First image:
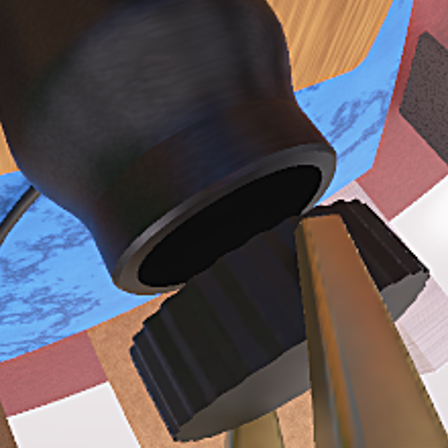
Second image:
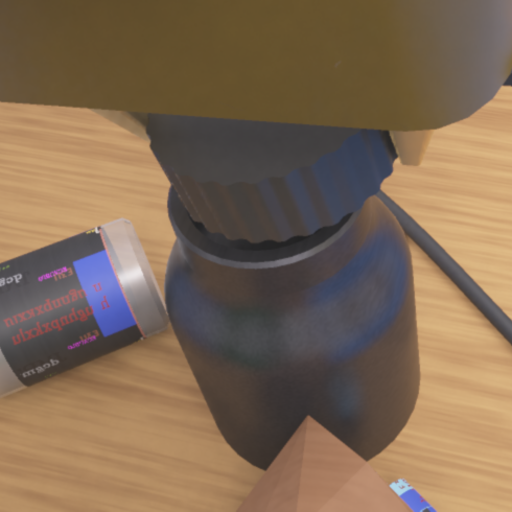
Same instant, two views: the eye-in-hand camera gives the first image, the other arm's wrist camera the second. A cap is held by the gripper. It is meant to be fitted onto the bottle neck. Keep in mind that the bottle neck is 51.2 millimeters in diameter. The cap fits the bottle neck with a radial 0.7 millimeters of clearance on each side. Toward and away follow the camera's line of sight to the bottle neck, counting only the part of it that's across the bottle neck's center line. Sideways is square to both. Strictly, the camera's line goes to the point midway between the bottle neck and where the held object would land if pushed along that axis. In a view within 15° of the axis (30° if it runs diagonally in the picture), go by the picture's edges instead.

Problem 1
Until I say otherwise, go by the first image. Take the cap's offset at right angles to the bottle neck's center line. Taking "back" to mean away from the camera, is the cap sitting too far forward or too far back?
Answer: too far back
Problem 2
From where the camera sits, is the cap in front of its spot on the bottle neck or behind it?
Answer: behind
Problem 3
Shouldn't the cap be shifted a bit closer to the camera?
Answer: Yes
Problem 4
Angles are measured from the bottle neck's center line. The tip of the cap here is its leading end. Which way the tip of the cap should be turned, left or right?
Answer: It should be turned to the right.
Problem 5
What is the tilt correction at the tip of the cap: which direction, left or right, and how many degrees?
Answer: Right, 3°
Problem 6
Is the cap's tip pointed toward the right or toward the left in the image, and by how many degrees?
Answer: Toward the left, 3°
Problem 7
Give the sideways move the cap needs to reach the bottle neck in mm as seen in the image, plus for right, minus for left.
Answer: +2.5 mm
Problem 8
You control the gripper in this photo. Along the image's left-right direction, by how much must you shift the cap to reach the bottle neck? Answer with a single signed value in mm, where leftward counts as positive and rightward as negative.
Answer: -2.5 mm
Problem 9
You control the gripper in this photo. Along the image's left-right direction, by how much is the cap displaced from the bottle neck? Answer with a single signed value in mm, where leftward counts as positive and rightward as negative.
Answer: +2.5 mm
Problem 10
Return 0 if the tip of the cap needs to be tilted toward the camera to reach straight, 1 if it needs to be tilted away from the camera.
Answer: 0
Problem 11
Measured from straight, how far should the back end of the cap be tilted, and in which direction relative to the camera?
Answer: 8°, away from the camera
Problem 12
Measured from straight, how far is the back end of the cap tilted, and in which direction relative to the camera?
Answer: 8°, toward the camera
